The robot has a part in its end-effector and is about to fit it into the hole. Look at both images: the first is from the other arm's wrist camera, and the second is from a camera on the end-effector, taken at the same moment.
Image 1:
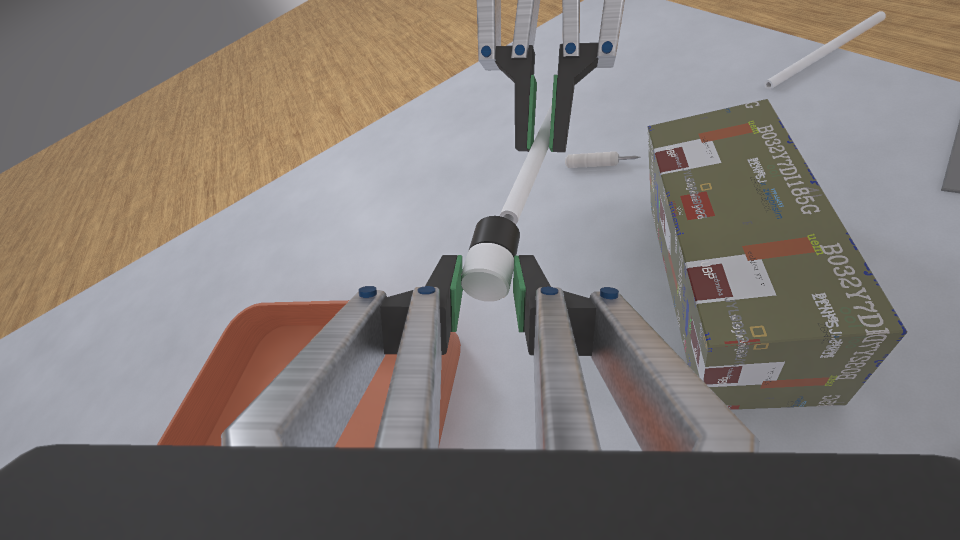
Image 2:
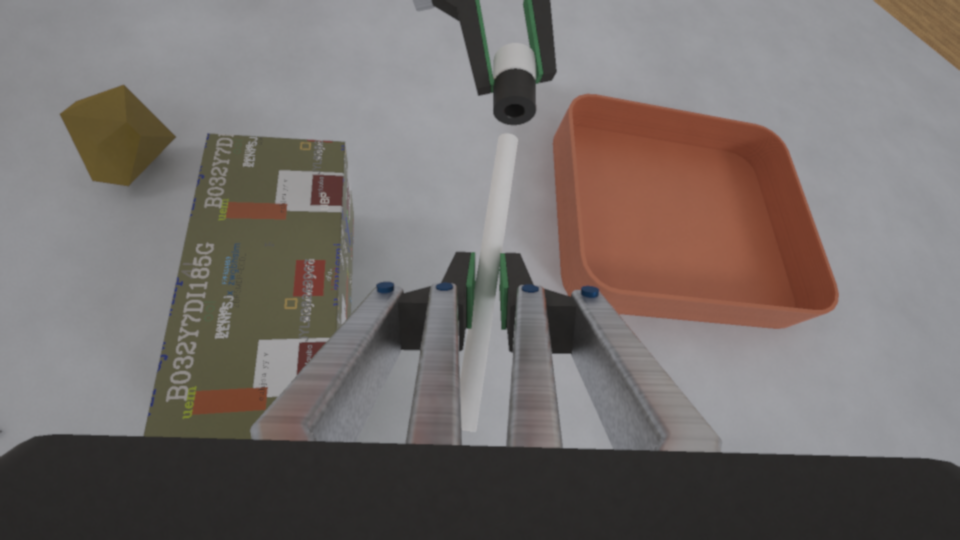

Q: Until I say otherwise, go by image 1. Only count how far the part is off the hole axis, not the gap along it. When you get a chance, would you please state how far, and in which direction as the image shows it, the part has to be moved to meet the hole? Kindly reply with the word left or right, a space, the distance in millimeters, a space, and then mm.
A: left 2.8 mm
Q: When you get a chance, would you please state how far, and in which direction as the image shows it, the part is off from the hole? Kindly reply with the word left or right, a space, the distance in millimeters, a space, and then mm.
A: right 2.8 mm
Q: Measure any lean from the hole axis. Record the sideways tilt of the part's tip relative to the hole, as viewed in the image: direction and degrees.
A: Left, 7°
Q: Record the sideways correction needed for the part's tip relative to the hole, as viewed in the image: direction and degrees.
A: Right, 7°
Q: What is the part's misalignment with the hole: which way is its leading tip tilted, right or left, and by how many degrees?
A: Left, 7 degrees
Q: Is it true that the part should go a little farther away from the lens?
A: No
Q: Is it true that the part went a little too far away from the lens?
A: Yes
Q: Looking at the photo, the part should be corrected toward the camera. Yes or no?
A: Yes
